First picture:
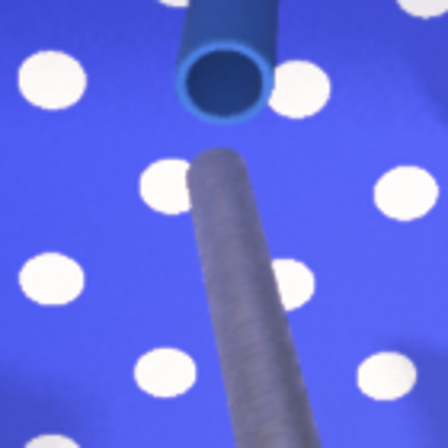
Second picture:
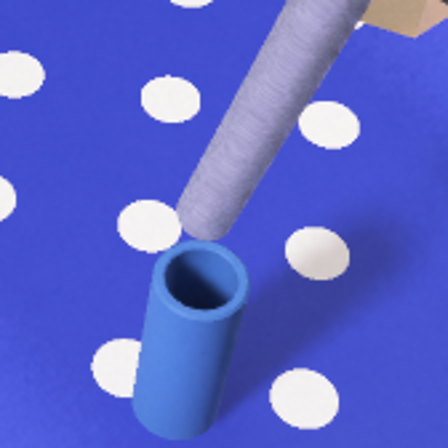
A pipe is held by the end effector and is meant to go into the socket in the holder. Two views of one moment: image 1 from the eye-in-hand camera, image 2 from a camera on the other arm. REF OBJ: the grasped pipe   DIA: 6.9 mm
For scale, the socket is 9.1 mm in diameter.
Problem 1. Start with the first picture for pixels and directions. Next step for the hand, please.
Swing the pipe's rear end 12° left and 2° away from the camera, pivoting on its leading end. Move the pipe 1.9 mm toward the camera. Then guide it straight in.
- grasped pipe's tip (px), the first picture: (216, 174)
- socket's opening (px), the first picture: (224, 83)
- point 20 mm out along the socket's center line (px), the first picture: (212, 188)
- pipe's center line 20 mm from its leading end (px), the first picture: (244, 297)
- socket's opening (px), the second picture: (201, 278)
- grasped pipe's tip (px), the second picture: (204, 214)
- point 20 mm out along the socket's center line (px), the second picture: (222, 180)
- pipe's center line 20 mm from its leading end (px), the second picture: (254, 128)
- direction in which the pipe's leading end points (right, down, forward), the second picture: [-0.17, 0.46, 0.87]
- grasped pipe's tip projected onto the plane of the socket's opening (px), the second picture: (190, 285)
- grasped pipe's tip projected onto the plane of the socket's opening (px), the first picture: (224, 97)
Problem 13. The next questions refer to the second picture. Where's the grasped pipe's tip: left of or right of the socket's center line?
left
